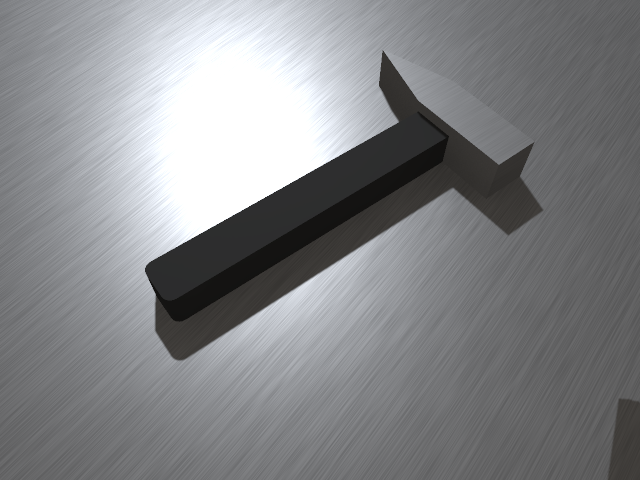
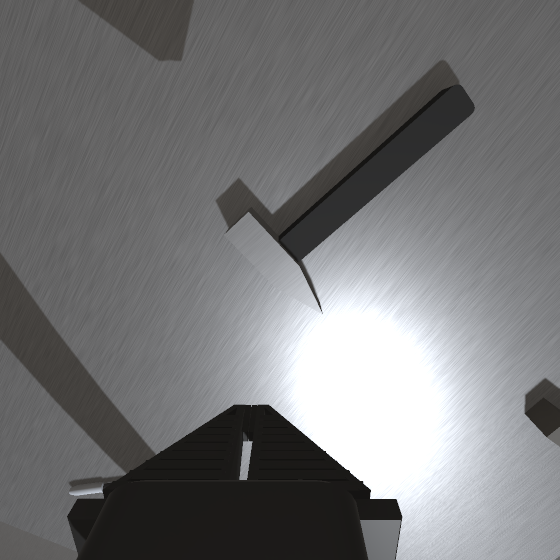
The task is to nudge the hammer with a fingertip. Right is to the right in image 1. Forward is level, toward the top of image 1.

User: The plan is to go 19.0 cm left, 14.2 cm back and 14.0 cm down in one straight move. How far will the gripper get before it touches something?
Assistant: All the way
